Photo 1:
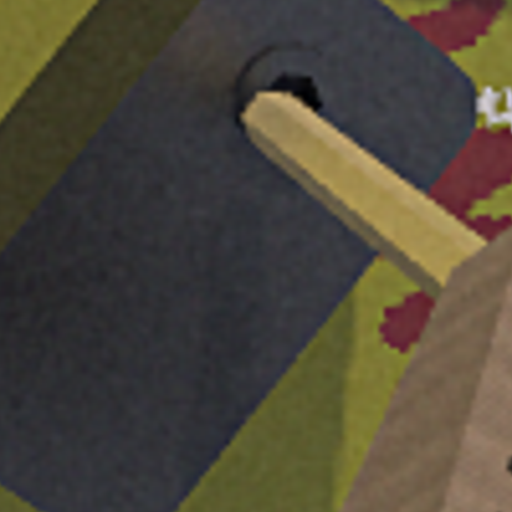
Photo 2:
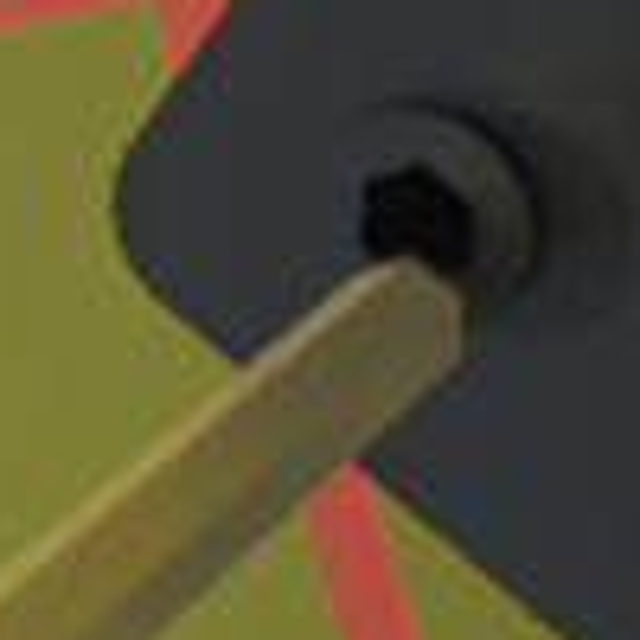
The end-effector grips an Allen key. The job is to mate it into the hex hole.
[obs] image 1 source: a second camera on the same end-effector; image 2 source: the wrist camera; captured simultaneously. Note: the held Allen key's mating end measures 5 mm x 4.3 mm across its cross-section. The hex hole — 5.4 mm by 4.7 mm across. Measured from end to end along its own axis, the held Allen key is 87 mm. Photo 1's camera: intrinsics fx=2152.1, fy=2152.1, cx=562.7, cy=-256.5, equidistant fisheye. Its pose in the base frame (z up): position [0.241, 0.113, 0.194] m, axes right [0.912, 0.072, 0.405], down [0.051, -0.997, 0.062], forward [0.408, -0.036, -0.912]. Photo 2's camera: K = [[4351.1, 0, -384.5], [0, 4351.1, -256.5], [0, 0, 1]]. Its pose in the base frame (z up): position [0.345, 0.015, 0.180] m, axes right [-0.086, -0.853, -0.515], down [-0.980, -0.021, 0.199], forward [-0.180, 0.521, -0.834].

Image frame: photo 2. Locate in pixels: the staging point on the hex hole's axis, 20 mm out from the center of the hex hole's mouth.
(211, 392)

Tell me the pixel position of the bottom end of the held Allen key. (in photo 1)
(270, 117)

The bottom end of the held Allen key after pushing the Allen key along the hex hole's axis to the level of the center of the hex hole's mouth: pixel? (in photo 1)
(260, 109)

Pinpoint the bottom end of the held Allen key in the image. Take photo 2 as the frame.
(409, 316)

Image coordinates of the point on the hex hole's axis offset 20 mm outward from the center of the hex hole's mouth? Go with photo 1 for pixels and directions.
(369, 159)

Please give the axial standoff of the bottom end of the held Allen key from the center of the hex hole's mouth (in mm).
2.9 mm

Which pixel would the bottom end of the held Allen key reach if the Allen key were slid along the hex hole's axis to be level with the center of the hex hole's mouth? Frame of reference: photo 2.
(436, 293)

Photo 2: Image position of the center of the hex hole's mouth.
(417, 225)

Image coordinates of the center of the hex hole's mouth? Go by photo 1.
(291, 102)

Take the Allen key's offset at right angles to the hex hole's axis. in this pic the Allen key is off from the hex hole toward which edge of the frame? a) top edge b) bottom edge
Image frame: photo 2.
b

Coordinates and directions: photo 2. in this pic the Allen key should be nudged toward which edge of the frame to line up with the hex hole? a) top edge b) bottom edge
a

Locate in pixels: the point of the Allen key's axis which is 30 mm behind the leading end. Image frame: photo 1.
(390, 215)

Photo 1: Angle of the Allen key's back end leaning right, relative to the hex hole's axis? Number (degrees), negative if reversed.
0

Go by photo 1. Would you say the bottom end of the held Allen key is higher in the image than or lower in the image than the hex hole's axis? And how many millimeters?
lower, 0.4 mm

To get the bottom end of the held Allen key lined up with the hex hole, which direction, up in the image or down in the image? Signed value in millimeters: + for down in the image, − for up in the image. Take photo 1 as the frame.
-0.4
